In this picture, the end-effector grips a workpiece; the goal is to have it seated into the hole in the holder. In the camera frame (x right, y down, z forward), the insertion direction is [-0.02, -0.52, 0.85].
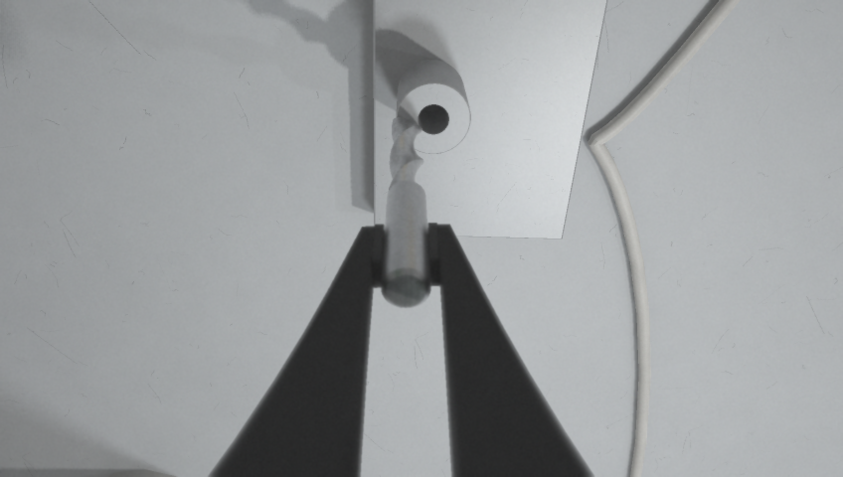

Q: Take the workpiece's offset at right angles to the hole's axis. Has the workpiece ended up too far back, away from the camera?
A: Yes

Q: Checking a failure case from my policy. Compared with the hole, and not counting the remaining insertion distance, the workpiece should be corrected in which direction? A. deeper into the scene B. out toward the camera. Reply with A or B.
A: B

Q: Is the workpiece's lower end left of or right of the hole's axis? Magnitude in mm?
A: Left, 8.5 mm

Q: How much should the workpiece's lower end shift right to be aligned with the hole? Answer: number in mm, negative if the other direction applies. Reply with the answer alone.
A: 8.5

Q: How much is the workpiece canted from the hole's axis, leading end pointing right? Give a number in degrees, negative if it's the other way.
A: -0.1

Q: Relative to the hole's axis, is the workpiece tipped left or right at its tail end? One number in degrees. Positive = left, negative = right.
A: -0.1

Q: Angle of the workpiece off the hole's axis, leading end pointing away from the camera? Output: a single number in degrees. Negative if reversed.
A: -0.4

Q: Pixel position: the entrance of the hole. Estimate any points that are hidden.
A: (433, 119)

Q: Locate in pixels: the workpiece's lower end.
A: (406, 125)

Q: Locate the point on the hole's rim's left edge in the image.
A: (417, 120)

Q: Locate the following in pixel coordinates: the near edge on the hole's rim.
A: (433, 104)

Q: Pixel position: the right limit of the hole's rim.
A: (449, 118)

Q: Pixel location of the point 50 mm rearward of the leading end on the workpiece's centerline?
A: (406, 199)

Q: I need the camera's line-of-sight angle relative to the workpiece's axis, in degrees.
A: 20.8°

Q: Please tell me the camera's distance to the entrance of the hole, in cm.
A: 19.2 cm

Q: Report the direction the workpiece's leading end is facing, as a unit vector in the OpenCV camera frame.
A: [-0.02, -0.53, 0.85]

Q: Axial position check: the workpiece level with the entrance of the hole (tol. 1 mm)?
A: Yes

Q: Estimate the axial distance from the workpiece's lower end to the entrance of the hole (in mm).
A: 0.2 mm

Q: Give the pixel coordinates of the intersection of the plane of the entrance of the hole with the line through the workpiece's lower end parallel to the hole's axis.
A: (406, 125)

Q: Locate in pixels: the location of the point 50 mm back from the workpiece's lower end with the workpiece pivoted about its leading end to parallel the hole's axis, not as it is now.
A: (406, 198)
